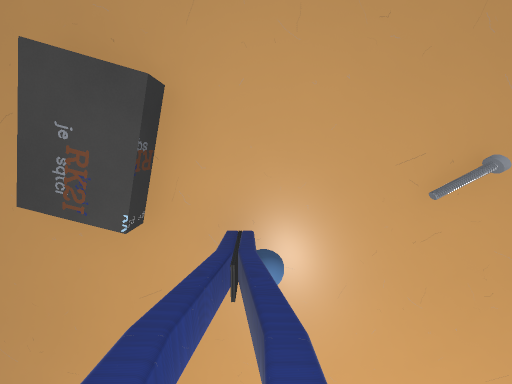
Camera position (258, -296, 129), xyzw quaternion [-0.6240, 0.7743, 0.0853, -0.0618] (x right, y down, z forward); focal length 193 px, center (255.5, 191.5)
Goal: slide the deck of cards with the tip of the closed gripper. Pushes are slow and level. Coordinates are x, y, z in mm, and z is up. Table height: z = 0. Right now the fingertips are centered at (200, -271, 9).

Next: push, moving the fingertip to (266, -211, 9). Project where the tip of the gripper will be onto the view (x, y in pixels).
(122, 167)

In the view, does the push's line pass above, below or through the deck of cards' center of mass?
Through it

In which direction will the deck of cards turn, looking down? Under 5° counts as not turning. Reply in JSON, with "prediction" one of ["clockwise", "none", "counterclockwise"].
{"prediction": "none"}

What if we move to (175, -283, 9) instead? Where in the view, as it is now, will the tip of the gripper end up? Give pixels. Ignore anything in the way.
(264, 272)
